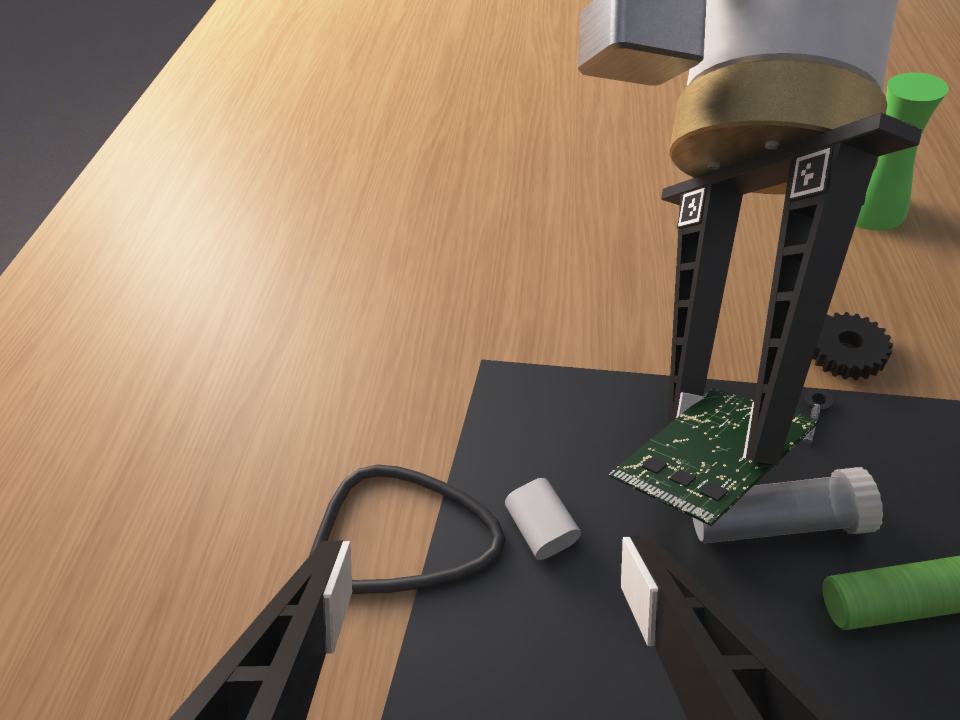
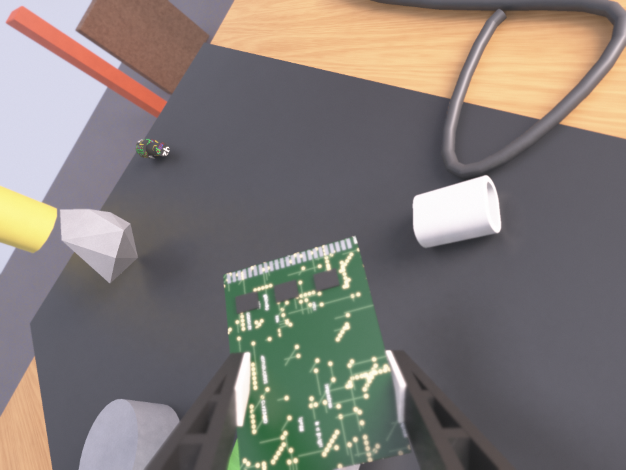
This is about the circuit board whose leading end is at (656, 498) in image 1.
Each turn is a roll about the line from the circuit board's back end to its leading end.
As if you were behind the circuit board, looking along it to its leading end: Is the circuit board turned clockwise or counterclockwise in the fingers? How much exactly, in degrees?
17° counterclockwise

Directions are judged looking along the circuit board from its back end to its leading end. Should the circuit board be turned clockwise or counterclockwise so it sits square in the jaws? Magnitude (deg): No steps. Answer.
17° clockwise
